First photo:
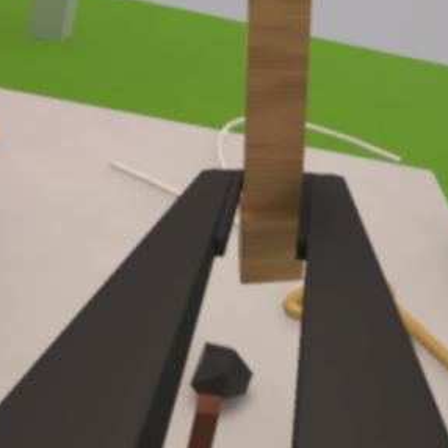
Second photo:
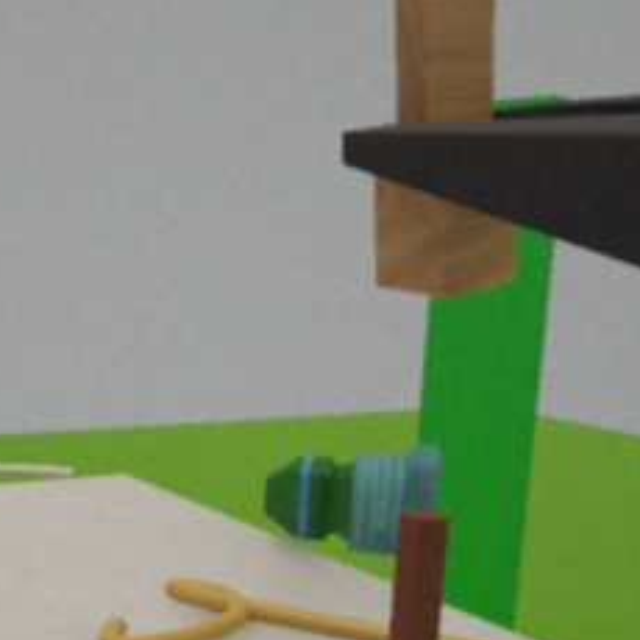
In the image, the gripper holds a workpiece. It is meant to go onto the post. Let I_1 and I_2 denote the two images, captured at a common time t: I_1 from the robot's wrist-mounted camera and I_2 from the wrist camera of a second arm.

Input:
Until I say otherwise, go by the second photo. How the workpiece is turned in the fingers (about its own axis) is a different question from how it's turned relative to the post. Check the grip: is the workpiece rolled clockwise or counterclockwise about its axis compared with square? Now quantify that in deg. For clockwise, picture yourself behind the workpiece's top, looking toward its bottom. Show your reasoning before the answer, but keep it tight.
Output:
Across its bottom, its midline runs from (407, 277) to (484, 289)
Square in the fingers, that would run from (413, 276) to (477, 290)
So it's rolled about 10° counterclockwise
=> 10° counterclockwise

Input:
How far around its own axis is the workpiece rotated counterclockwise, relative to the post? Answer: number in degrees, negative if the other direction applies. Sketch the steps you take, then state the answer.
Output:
Across its bottom, its midline runs from (407, 277) to (484, 289)
Matched to the post, that would run from (410, 276) to (480, 290)
So it's rolled about 5° counterclockwise
=> 5

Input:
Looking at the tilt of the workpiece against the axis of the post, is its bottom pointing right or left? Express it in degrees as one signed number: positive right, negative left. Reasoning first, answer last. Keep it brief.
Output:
Bottom at (444, 283)
30 mm back along its center line: (445, 53)
If it were straight, that would be at (464, 53)
The difference has a component of 19.0 px left
At about 7.91 px/mm, that's 19.0 / 7.91 = 2.4 mm
Its top leans asin(2.4 / 30) = 5° that way, so its bottom points right
=> 5

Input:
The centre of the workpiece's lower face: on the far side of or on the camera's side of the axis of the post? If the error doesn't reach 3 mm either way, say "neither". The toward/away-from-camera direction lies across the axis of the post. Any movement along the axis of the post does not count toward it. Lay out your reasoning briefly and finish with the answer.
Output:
The second photo: bottom at (444, 283), post at (424, 515)
The first photo: bottom at (269, 264), post at (209, 404)
Let g be the gap along the axis, d the offset away from the second photo's camera, and s the offset to the right in the second photo
s ≈ 0.0 mm
In the second photo it looks 32.1 mm out along the axis: 0.98 g + 0.22 d = 32.1
In the first photo it looks 6.2 mm across the axis (right is positive): 0.63 d + 0.77 s = 6.2
Solving: g = 30.5 mm, d = 9.8 mm
=> Far side

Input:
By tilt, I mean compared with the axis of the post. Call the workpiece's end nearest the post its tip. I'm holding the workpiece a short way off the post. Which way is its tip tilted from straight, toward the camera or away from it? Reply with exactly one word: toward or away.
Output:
away

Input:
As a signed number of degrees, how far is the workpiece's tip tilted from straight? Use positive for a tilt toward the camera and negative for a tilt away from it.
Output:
-10°
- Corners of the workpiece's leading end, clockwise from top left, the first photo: (237, 247), (296, 244), (303, 281), (239, 285)
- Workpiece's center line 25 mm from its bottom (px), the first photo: (273, 162)
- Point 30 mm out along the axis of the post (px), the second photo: (443, 291)
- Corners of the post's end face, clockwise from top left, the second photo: (396, 512), (425, 509), (452, 517), (423, 521)
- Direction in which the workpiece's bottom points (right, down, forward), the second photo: [0.10, 0.93, 0.37]
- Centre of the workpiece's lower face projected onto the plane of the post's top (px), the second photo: (425, 499)
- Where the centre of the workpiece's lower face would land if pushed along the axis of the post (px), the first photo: (241, 384)

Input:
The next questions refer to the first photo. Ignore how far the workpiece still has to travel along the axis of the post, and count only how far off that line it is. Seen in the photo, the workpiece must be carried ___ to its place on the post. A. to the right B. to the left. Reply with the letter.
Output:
B

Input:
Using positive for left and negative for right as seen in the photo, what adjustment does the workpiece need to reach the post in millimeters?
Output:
+6.1 mm

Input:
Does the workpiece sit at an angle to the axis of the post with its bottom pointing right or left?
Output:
Right

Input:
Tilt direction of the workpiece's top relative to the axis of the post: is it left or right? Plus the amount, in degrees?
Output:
10° left
